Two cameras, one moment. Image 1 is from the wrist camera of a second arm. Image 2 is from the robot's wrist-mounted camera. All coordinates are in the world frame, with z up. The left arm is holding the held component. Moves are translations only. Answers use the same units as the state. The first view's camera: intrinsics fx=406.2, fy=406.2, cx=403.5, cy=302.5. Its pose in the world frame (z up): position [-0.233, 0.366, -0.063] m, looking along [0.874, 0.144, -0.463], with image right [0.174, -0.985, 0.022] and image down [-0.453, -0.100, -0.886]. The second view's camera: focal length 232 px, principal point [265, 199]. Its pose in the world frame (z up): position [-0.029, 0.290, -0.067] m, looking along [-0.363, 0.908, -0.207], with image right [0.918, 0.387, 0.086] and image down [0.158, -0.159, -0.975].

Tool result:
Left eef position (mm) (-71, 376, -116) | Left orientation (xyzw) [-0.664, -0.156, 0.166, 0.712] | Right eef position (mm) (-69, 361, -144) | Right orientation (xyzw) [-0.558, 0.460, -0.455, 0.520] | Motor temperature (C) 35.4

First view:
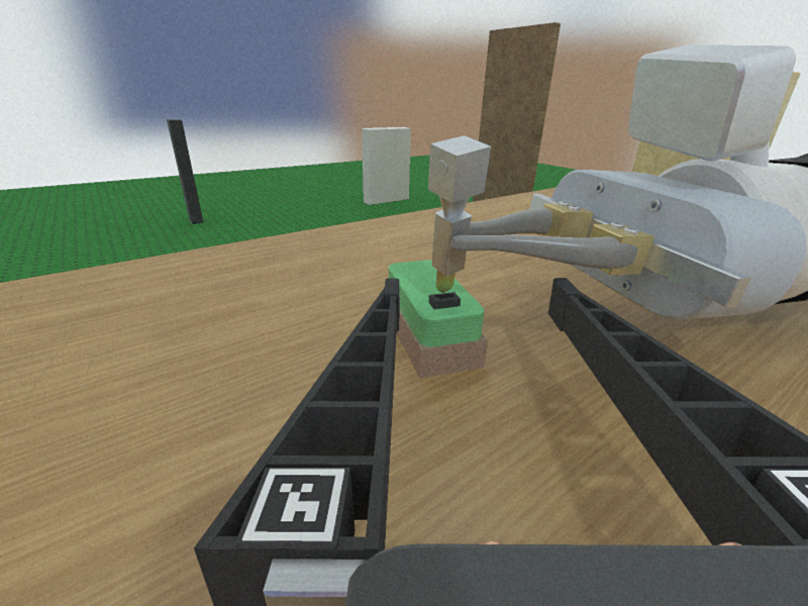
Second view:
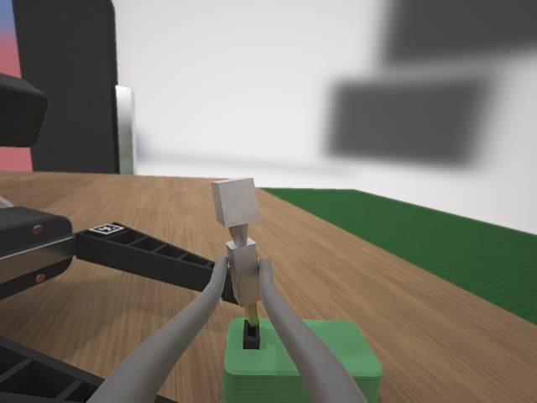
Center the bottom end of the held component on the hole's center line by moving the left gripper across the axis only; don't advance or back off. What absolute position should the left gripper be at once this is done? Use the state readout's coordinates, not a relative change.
(-71, 376, -116)
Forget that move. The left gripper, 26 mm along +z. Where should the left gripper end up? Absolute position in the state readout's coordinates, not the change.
(-71, 376, -90)
